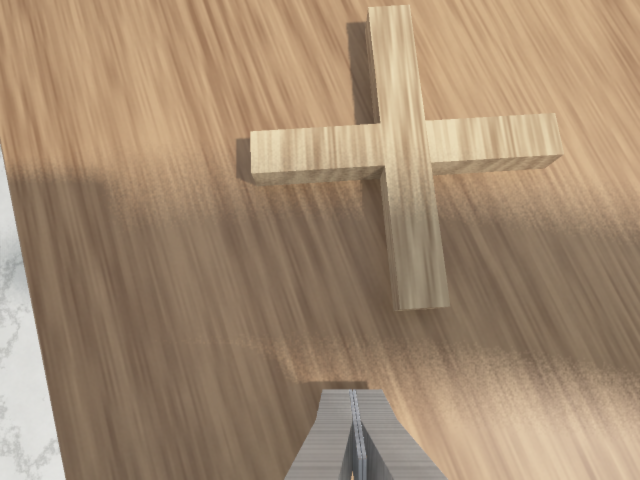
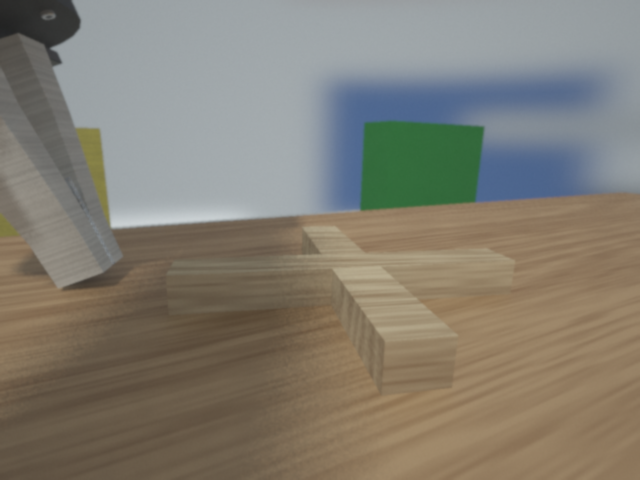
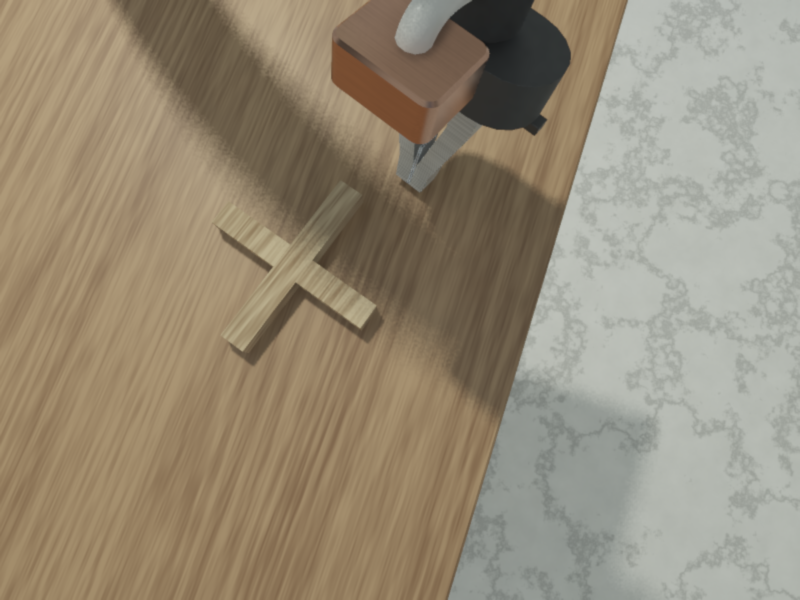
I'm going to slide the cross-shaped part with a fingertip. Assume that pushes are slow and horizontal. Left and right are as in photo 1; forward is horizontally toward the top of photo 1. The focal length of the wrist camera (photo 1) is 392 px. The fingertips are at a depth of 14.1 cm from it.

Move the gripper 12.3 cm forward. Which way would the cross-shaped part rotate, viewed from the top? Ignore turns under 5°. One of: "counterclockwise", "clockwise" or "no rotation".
clockwise

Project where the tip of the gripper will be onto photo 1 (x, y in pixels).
(347, 105)

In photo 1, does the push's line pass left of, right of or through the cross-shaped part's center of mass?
Left of it

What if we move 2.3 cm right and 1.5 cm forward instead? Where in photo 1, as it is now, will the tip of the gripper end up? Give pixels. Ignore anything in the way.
(415, 370)

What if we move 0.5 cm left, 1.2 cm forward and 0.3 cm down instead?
(337, 376)
